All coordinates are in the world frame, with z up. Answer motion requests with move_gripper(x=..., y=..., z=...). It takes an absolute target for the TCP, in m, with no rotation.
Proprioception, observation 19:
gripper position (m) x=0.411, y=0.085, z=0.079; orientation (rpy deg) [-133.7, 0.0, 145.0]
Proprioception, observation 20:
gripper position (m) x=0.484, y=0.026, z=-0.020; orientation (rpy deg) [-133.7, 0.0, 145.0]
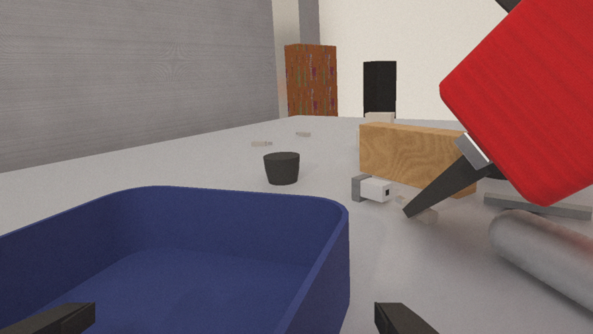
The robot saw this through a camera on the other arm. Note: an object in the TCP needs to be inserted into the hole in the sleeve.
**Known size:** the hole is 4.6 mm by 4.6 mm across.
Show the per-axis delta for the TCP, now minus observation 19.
x=0.073, y=-0.059, z=-0.099

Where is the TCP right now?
x=0.484, y=0.026, z=-0.020
